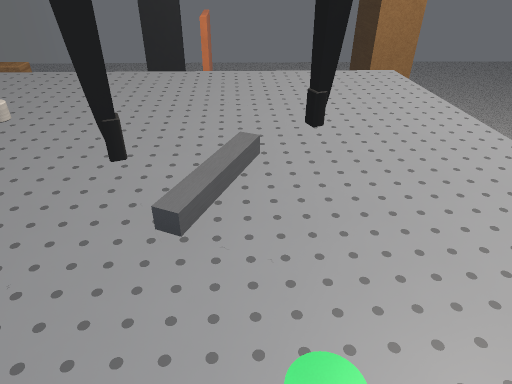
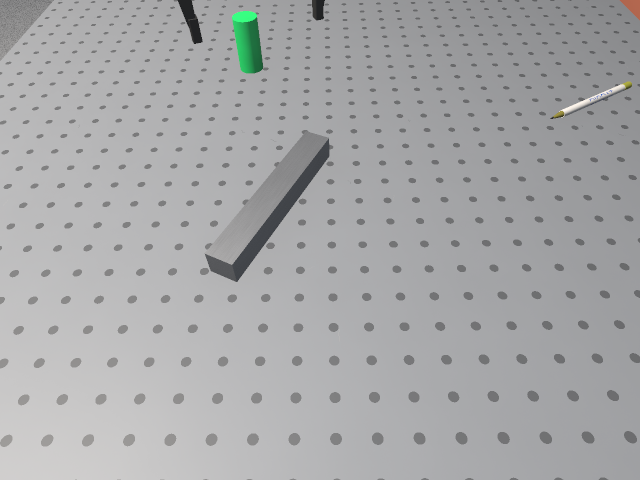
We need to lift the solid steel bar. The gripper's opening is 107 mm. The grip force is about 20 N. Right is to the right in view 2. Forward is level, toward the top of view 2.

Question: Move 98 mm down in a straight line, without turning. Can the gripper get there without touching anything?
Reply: Yes
